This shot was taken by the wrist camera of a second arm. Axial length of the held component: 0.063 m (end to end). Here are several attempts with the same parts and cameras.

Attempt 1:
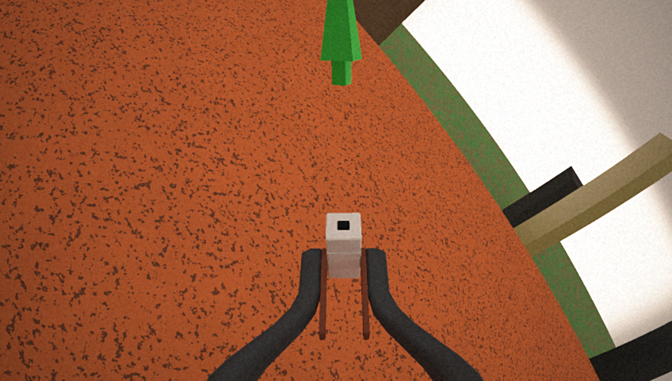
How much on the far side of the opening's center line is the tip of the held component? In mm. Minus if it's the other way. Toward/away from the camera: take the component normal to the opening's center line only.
-0.2
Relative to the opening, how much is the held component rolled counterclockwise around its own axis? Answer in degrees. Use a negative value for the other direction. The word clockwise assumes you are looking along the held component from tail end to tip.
-23
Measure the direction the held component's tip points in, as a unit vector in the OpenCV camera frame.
[0.02, 0.90, 0.44]

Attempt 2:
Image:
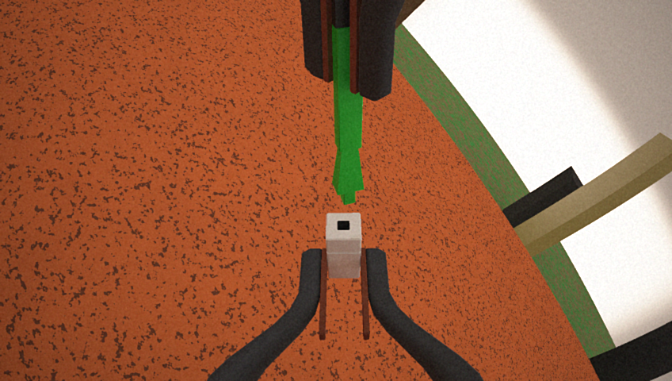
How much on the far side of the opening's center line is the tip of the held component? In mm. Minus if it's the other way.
0.0
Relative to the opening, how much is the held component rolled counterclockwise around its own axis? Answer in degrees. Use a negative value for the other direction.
17
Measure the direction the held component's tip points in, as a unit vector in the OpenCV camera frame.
[0.02, 0.72, 0.70]

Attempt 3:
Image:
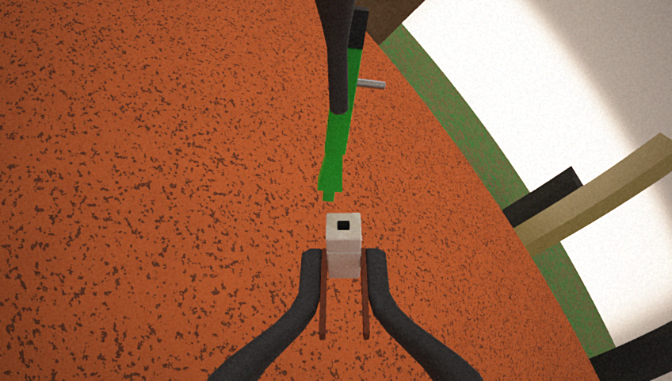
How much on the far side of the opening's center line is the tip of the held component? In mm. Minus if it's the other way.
8.6
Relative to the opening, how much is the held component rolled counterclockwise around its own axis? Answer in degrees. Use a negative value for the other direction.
0
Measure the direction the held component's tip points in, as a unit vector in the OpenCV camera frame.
[-0.11, 0.70, 0.71]

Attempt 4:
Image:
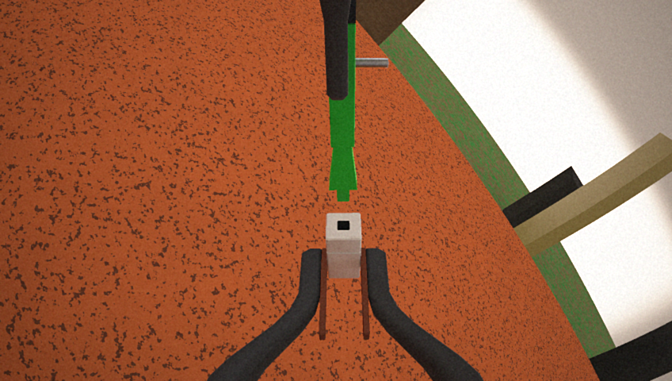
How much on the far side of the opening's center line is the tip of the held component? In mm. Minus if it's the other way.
0.0
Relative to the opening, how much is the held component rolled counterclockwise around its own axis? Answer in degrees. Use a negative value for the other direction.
0
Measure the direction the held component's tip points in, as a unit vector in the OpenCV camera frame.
[0.02, 0.71, 0.71]

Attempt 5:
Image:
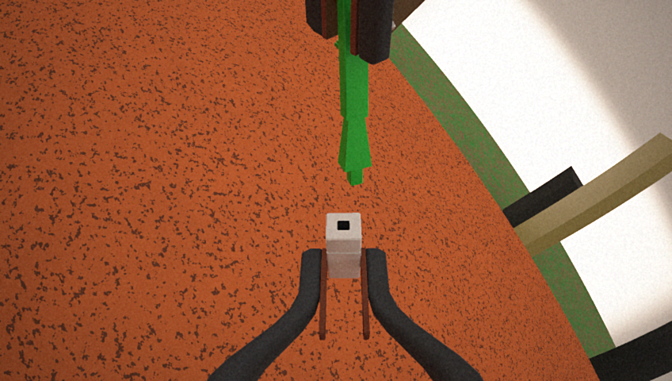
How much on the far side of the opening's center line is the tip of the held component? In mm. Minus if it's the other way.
0.2
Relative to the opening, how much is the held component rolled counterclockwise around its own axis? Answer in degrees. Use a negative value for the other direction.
21
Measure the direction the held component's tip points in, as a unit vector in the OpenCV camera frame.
[0.03, 0.81, 0.59]

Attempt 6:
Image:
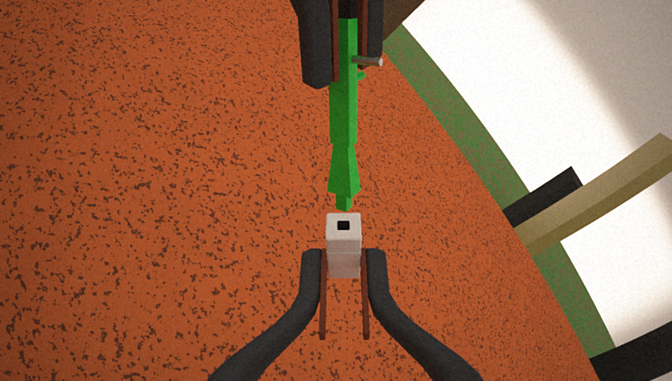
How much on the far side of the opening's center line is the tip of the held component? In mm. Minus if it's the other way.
-3.0
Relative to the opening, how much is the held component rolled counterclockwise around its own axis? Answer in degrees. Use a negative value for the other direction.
-31
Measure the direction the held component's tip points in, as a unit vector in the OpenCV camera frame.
[0.02, 0.87, 0.50]

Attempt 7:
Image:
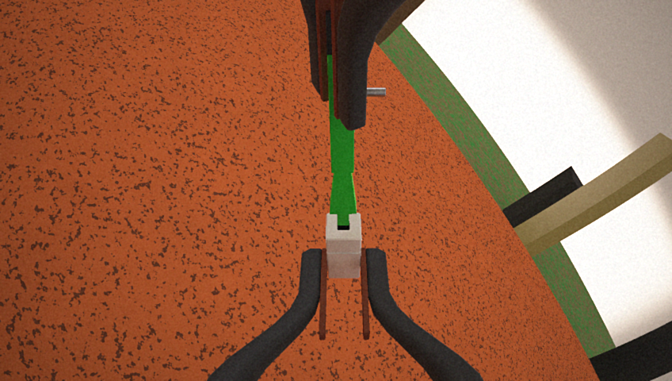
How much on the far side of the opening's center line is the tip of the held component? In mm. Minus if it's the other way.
-2.4
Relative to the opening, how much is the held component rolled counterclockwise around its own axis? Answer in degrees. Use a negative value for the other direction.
0
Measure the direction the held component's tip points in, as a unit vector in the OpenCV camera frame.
[0.02, 0.76, 0.65]

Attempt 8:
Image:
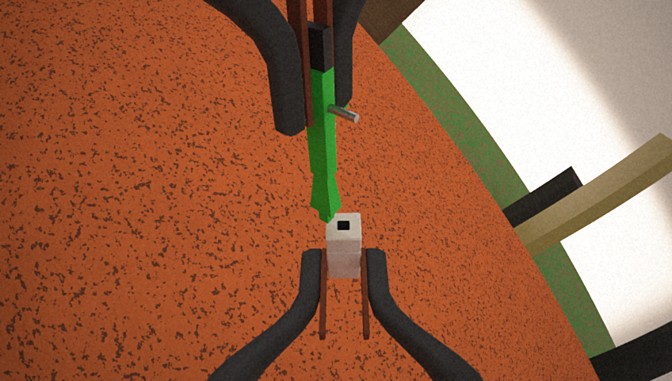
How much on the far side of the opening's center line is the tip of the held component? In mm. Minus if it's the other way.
0.5
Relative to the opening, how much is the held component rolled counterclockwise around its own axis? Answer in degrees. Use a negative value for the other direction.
-35
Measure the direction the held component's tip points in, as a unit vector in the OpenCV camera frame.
[0.02, 0.67, 0.74]
